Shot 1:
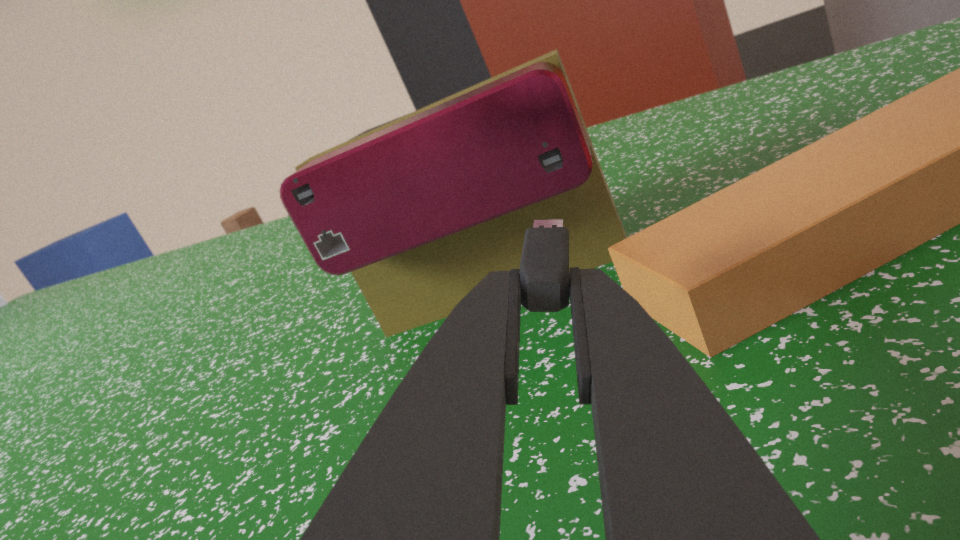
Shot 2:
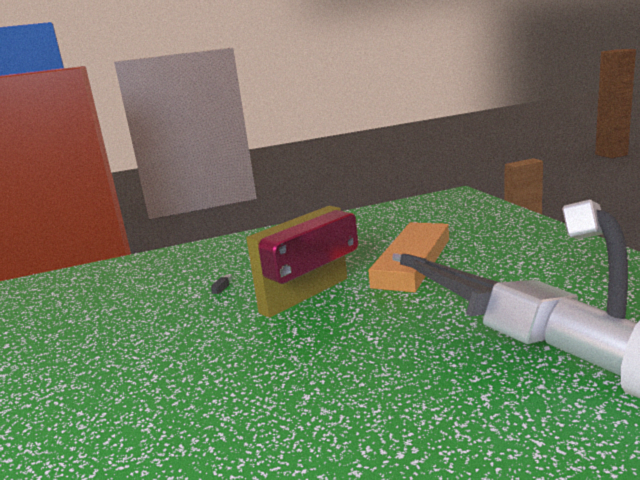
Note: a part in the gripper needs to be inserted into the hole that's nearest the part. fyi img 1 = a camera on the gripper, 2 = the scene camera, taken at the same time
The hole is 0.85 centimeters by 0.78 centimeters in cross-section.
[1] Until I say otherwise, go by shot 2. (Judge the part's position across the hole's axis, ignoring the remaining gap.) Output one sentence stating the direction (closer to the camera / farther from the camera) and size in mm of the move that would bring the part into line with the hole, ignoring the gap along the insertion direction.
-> Move it 1 mm closer to the camera.

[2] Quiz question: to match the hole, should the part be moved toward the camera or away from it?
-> Toward it

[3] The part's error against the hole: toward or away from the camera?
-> Away

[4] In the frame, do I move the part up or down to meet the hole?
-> up

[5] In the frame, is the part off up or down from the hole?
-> down

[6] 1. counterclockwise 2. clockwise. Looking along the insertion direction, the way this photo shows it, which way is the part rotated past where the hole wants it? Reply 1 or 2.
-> 2

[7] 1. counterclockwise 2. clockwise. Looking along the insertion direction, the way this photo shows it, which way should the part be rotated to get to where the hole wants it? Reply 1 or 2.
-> 1

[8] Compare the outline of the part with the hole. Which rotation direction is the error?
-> Clockwise
